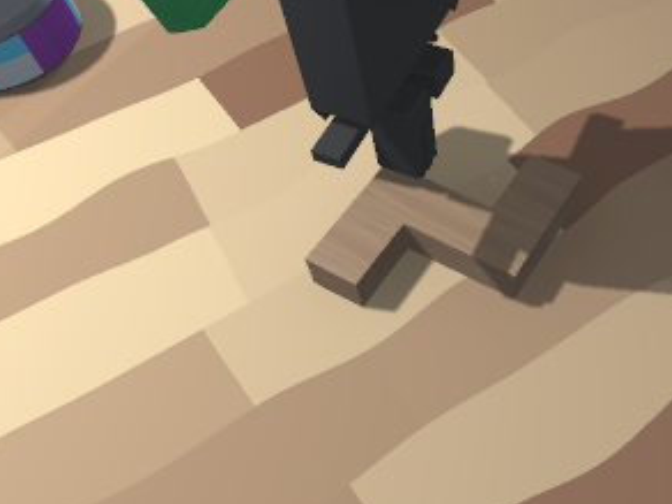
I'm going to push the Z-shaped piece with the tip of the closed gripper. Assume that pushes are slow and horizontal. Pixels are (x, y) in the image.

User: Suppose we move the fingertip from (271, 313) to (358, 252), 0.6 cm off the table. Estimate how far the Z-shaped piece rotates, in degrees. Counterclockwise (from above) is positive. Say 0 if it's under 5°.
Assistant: -7
